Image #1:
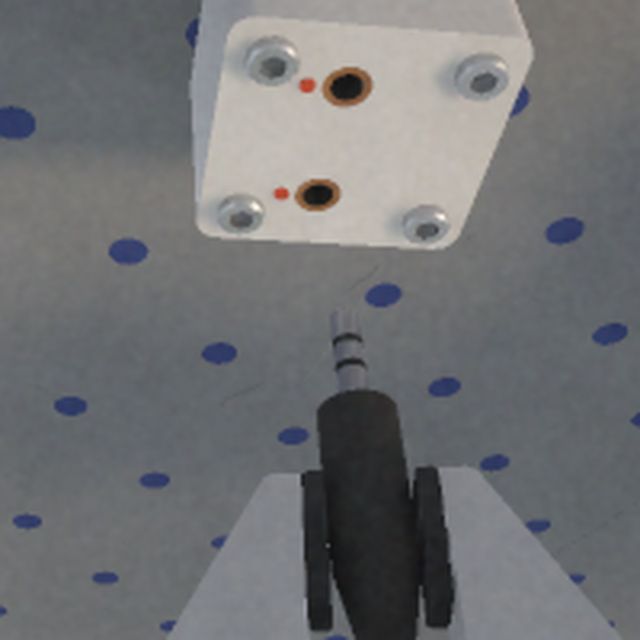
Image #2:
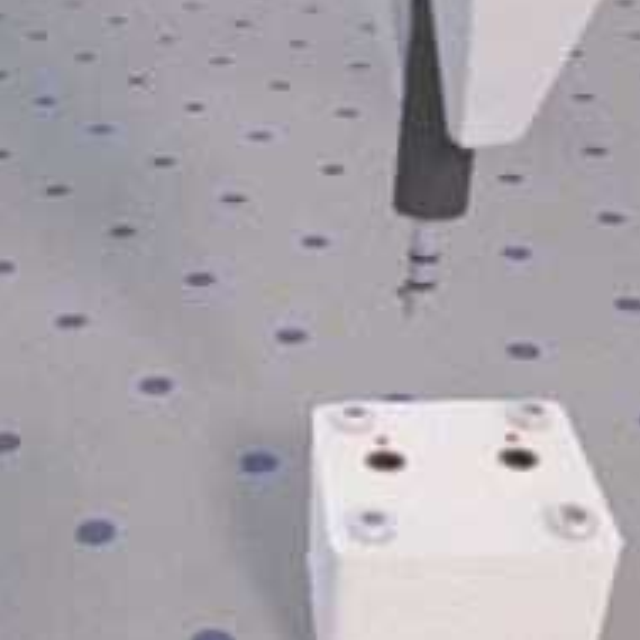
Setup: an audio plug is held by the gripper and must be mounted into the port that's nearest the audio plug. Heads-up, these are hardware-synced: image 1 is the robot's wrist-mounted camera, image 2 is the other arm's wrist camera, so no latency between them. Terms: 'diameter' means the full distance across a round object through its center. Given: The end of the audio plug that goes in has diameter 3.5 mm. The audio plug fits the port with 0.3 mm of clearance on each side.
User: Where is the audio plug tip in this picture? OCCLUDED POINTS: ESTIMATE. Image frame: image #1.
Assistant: [343, 314]

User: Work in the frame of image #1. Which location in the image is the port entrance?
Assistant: [317, 195]

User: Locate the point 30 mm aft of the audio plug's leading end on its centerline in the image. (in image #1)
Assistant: [374, 547]

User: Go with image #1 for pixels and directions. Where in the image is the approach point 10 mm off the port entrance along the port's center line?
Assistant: [326, 252]

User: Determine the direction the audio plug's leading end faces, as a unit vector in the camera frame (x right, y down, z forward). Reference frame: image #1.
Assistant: [-0.03, -0.73, 0.69]

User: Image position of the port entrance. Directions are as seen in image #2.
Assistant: [385, 461]

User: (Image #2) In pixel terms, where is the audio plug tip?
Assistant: [417, 316]

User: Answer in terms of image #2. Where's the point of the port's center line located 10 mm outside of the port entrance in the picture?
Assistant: [390, 398]

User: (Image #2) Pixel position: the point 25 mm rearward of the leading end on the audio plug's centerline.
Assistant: [440, 111]

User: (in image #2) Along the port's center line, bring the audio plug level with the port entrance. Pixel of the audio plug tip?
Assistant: [403, 461]

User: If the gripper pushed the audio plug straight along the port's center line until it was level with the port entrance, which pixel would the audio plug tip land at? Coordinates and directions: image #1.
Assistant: [323, 181]

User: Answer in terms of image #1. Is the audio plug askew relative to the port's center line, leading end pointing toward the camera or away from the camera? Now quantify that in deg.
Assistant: away, 2°

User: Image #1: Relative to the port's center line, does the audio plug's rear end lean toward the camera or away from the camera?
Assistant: toward

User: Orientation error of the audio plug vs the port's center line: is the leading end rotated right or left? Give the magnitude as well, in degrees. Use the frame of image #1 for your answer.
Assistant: right, 1°

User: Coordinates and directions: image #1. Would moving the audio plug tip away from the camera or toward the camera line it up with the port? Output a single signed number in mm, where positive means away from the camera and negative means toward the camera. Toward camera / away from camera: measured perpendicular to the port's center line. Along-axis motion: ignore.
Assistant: 2

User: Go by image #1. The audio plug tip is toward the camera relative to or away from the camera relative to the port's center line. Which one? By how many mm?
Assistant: toward, 2 mm

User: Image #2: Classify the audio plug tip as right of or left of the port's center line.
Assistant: right
